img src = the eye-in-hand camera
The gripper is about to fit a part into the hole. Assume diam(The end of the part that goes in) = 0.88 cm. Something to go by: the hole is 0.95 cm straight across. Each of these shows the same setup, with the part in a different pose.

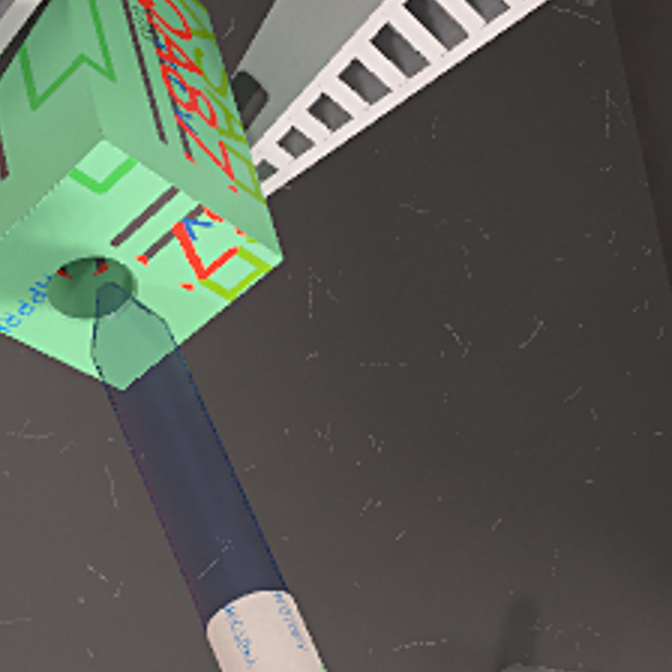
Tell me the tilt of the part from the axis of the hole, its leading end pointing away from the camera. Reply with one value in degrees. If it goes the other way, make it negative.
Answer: +1
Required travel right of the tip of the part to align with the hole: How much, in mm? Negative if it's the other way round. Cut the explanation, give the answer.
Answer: -2
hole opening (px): [91, 291]

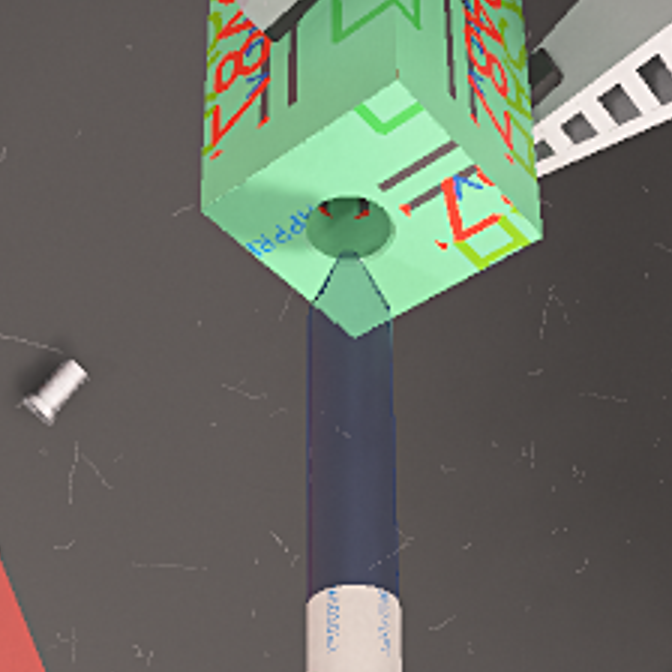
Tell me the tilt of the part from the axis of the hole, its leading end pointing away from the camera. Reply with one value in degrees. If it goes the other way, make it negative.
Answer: 0
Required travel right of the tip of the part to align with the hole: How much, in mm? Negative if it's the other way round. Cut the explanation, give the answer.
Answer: 0
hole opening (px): [348, 231]

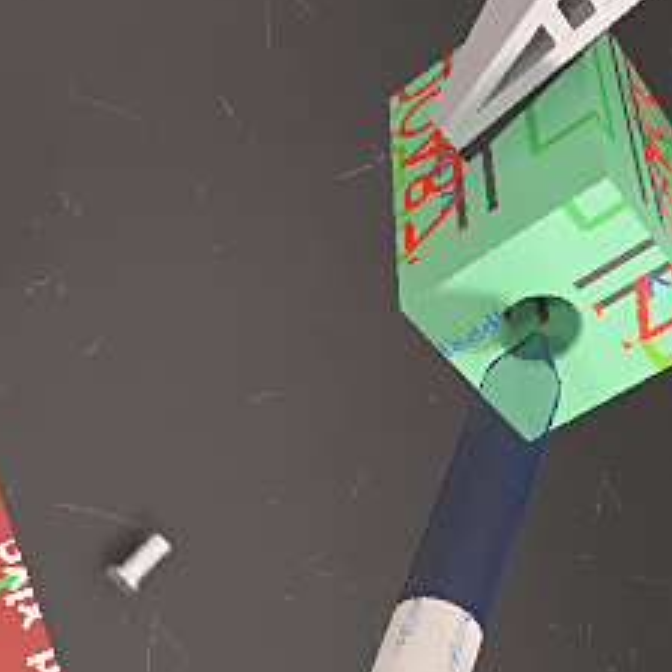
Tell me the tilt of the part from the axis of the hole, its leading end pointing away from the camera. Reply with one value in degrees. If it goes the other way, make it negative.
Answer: +4
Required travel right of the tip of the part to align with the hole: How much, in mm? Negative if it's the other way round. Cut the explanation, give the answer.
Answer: 0
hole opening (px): [538, 331]
